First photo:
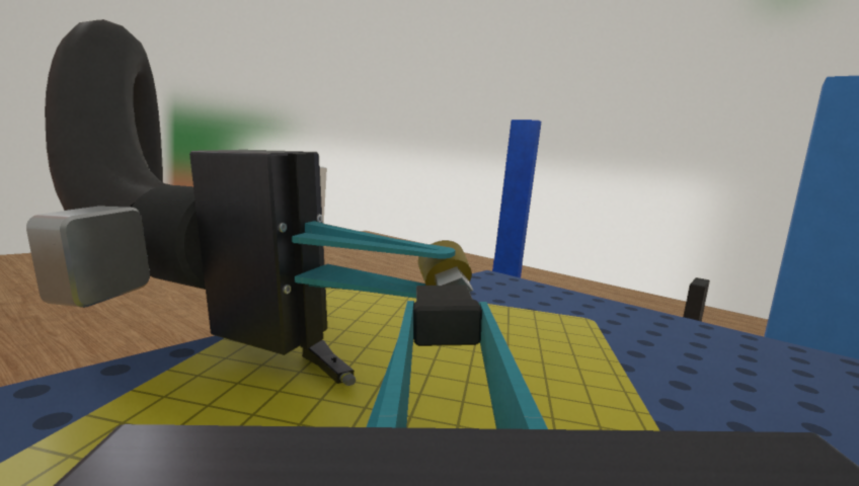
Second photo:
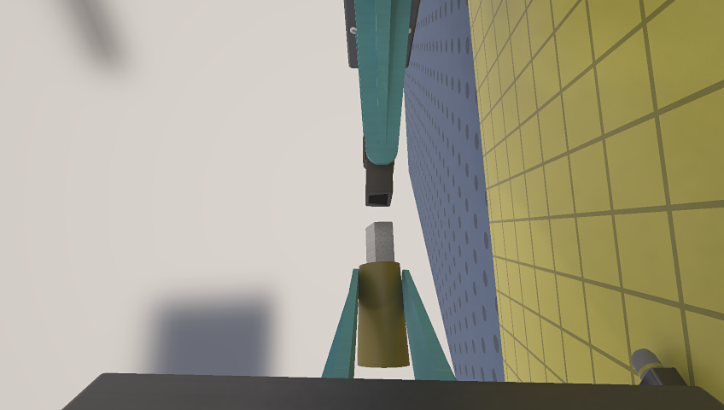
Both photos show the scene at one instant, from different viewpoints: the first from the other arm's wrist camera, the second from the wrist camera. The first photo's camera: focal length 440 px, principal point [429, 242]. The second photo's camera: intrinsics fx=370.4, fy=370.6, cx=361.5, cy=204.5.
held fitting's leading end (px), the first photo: [453, 289]
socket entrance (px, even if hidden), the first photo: [441, 298]
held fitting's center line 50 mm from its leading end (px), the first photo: [442, 261]
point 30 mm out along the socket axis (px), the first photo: [436, 275]
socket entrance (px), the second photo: [378, 200]
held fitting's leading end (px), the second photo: [377, 225]
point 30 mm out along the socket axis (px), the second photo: [378, 268]
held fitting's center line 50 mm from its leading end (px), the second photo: [382, 344]
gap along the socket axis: 10.1 mm
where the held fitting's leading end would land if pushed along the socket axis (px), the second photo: [377, 204]
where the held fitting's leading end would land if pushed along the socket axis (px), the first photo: [456, 298]

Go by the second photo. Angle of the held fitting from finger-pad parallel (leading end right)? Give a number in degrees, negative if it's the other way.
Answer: -2

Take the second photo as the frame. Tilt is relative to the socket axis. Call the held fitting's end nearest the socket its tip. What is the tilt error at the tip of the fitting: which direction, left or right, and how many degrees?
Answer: Left, 3°

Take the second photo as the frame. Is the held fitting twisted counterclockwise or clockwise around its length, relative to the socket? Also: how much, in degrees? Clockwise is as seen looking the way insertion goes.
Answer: clockwise, 21°

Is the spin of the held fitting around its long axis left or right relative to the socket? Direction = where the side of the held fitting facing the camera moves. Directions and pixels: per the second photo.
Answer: right

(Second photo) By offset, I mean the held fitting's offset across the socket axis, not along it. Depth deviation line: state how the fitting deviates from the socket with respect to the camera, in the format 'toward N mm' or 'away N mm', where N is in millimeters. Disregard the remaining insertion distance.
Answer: away 5.8 mm

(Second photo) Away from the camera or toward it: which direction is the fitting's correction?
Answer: Toward the camera.

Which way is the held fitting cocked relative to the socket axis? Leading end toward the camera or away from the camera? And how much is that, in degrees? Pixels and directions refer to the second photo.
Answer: 0°

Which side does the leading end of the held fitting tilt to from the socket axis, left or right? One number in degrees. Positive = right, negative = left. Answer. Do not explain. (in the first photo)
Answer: 1

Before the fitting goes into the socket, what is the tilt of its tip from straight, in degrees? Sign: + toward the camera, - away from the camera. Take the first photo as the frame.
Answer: +2°

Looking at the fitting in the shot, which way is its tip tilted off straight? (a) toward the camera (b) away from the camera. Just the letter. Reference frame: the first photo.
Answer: a
